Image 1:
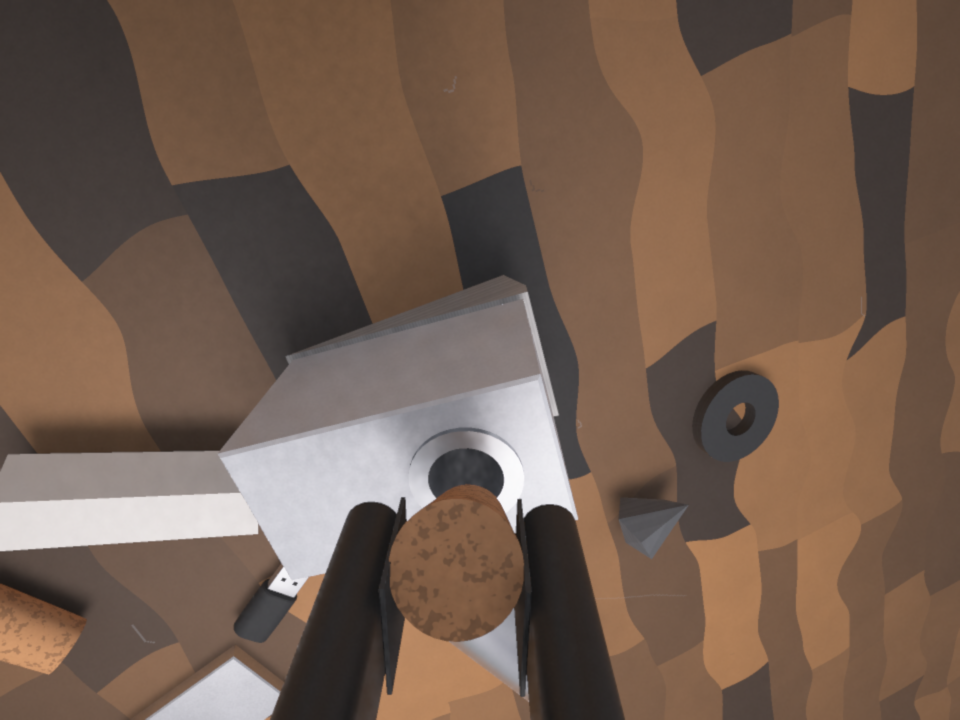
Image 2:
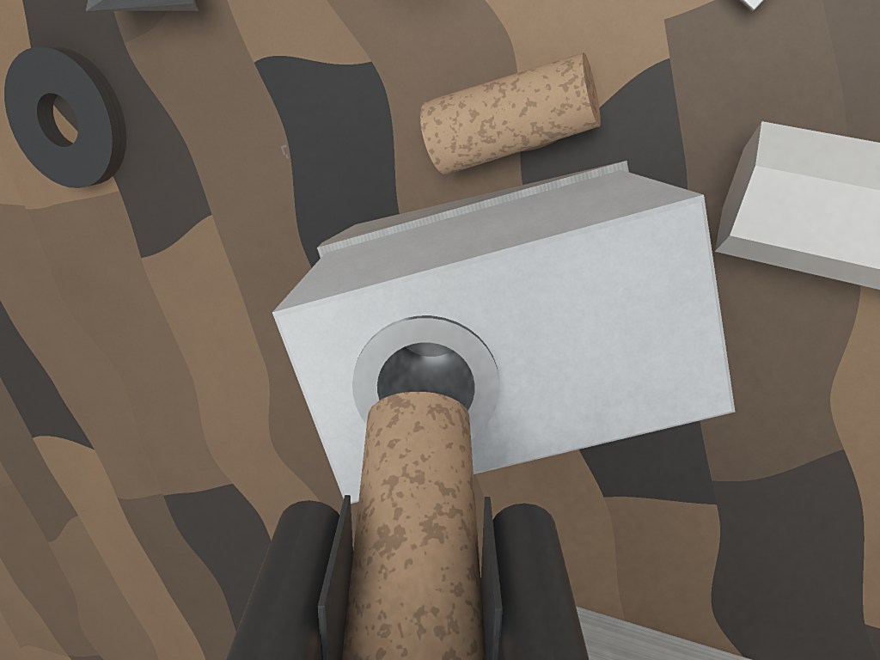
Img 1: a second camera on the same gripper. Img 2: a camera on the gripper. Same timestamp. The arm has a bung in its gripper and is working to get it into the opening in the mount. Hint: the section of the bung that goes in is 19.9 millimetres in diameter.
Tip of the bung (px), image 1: (467, 524)
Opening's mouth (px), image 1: (466, 480)
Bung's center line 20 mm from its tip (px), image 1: (463, 539)
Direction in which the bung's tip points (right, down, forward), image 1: [0.02, 0.16, 0.99]
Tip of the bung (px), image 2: (418, 418)
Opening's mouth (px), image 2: (425, 388)
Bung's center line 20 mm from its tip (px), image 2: (416, 525)
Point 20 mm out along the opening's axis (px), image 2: (422, 434)
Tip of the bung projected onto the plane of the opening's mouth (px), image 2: (421, 384)
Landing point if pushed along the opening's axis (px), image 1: (469, 483)

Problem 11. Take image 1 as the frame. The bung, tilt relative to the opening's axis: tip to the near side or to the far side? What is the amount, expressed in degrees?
Far side, 34 degrees

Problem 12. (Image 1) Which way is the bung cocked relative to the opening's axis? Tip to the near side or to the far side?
Far side

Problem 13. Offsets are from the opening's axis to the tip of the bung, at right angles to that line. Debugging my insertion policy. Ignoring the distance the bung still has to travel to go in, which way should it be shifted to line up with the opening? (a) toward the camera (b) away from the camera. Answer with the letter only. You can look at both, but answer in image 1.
a

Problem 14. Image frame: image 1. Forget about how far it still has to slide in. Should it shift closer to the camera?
Yes

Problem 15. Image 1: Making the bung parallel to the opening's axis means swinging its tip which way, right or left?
Left

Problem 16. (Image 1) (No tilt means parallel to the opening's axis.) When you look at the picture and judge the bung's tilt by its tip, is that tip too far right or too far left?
The tip is too far right.

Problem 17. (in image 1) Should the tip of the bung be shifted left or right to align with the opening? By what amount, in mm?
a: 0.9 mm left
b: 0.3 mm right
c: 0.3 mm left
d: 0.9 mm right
a

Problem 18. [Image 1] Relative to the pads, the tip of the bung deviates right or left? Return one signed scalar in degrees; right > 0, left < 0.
+1
